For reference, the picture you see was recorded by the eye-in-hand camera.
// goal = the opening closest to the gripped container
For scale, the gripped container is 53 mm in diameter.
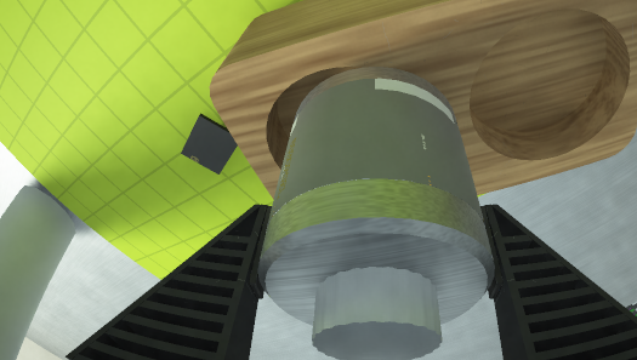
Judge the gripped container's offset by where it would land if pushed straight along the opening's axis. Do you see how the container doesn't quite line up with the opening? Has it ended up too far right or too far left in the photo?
It's ended up too far right.
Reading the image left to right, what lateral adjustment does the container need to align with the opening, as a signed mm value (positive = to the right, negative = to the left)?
-7.3 mm
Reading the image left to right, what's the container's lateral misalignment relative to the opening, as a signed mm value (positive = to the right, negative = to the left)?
+7.3 mm
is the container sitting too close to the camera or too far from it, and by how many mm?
too close to the camera, 5.6 mm
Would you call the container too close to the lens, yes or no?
Yes
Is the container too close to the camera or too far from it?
Too close
